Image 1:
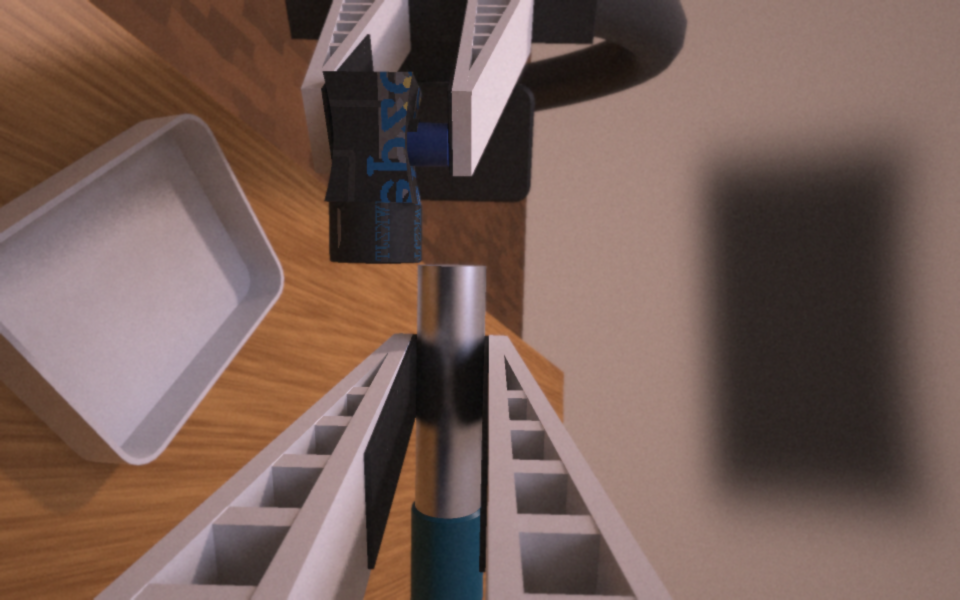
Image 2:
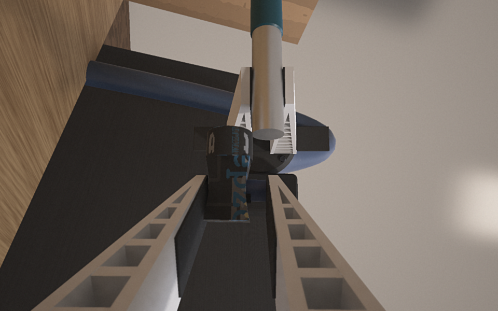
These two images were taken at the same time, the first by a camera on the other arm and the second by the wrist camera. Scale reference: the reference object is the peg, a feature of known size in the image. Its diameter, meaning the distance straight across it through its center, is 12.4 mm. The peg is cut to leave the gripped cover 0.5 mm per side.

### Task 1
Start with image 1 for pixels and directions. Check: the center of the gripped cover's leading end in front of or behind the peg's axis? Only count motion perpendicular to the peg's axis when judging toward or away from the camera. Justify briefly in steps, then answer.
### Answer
Image 1: leading end at (376, 261), peg at (452, 265)
Image 2: leading end at (230, 133), peg at (268, 134)
Let g be the gap along the axis, d the offset away from image 1's camera, and s the offset to the right in image 1
s ≈ -13.7 mm
In image 1 it looks 0.4 mm out along the axis: 1.0 g + 0.03 d = 0.4
In image 2 it looks -0.7 mm out along the axis: 0.94 g - 0.35 d - 0.03 s = -0.7
Solving: g = 0.3 mm, d = 3.9 mm
=> Behind
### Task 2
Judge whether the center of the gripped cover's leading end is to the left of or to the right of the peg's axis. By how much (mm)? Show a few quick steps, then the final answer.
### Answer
Leading end at (376, 261), peg at (452, 265)
Gap along the axis ≈ 0.3 mm
Pushed straight on, it lands at (376, 263)
Its miss has a component of 75.7 px to the left
Scale that way ≈ 5.52 px/mm
Offset = 75.7 / 5.52 = 13.7 mm
=> 13.7 mm left
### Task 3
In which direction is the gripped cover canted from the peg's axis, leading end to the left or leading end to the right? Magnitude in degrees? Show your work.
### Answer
Leading end at (376, 261)
30 mm back along its center line: (375, 93)
If it were straight, that would be at (377, 94)
The difference has a component of 1.3 px to the left
At about 5.66 px/mm, that's 1.3 / 5.66 = 0.2 mm
Its back end leans asin(0.2 / 30) = 0° that way
=> 0 degrees
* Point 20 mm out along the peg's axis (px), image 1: (453, 152)
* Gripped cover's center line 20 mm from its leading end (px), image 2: (228, 186)
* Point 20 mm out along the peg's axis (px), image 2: (268, 187)
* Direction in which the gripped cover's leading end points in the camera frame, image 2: [0.01, -0.96, 0.27]
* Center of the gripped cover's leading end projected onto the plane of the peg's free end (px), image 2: (230, 132)
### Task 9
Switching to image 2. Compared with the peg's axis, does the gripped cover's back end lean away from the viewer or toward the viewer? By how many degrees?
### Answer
1 degree away
